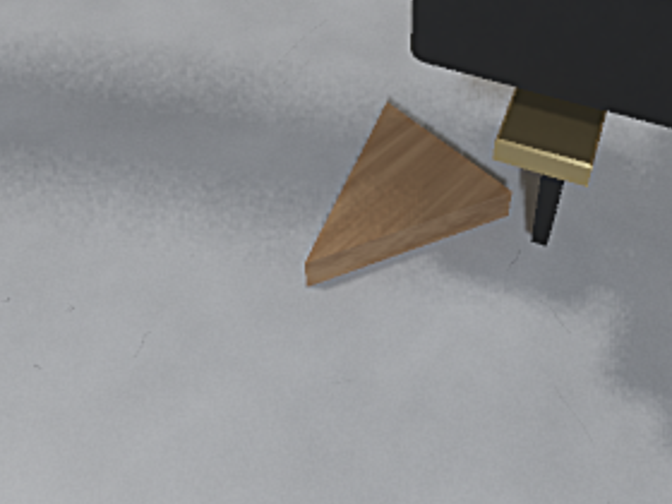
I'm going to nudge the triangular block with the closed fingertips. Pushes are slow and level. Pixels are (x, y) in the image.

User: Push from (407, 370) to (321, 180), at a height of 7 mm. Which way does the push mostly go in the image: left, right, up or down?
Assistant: up

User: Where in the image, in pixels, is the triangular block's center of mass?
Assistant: (402, 193)

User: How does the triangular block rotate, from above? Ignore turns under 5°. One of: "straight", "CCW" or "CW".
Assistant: CW
